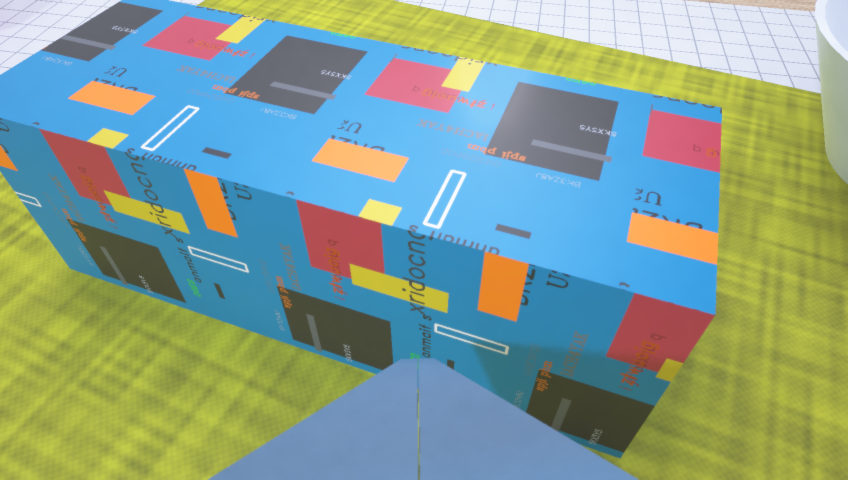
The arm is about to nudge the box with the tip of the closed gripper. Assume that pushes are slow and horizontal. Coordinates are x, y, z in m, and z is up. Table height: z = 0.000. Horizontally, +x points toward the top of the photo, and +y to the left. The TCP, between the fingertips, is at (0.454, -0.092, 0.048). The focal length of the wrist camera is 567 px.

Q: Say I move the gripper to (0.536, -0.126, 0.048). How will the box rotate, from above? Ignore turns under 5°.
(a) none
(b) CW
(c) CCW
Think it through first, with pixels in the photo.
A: The push goes from (418, 395) to (526, 156).
In the photo, it goes mostly up.
The center of mass is at (349, 199). Projected to the push's height, it's at (345, 171).
The push's line passes right of the center of mass.
Pushing up, right of the center of mass, turns it counterclockwise.
Answer: c
